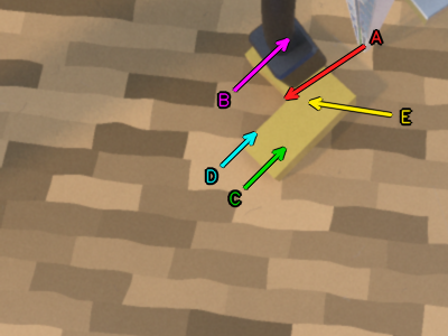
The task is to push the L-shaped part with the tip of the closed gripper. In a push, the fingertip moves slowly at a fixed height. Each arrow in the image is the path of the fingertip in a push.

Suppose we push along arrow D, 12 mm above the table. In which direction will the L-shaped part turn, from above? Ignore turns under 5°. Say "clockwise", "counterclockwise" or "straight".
straight
